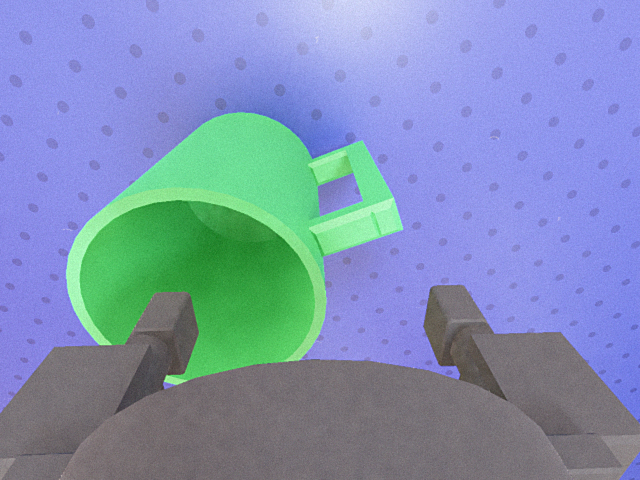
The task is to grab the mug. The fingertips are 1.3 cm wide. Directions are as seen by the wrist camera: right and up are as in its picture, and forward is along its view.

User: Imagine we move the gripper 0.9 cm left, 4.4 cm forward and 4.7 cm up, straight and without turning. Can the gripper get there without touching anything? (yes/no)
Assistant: no
